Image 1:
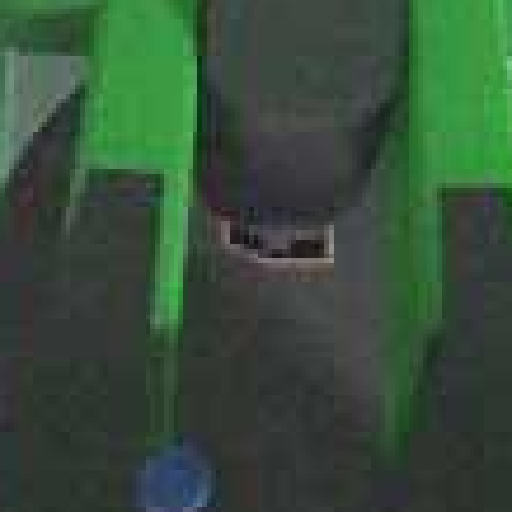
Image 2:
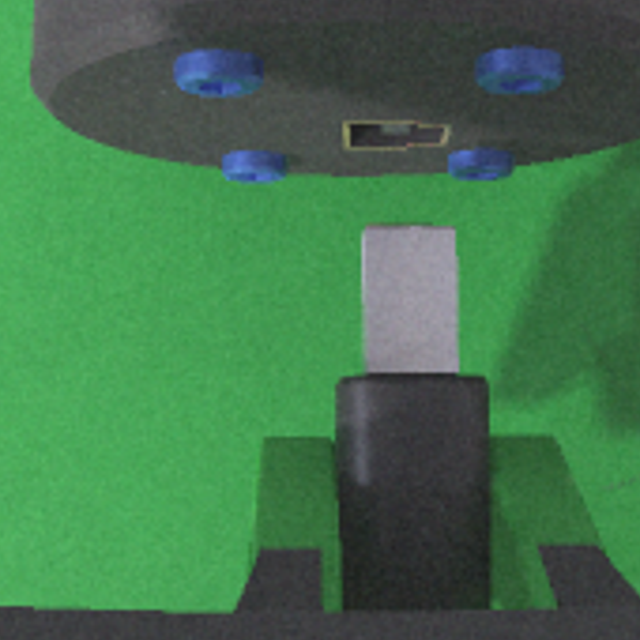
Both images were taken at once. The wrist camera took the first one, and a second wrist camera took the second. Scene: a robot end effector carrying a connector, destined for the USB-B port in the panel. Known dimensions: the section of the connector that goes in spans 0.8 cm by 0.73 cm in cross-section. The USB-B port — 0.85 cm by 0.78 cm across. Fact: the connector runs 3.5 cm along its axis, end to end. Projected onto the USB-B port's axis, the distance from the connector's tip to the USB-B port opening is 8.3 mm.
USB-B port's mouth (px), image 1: [278, 209]
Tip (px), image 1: [274, 190]
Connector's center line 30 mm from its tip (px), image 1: [298, 50]
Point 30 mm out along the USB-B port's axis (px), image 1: [305, 83]
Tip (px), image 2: [407, 231]
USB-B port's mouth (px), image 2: [396, 135]
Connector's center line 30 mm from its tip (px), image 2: [411, 599]
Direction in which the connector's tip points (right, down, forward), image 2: [-0.01, -0.98, 0.17]
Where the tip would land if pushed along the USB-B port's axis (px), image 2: [406, 132]
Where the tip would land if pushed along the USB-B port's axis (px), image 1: [268, 219]
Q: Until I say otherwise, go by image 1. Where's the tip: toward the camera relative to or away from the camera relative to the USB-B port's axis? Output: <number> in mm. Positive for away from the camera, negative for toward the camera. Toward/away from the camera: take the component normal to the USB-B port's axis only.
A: -1.0
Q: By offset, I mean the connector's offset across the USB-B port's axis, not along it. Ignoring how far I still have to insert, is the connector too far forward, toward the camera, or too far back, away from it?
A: It's too far forward.
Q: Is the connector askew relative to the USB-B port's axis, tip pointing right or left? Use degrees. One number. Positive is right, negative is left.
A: 0.3
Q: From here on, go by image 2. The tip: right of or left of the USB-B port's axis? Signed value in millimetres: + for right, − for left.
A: 0.9
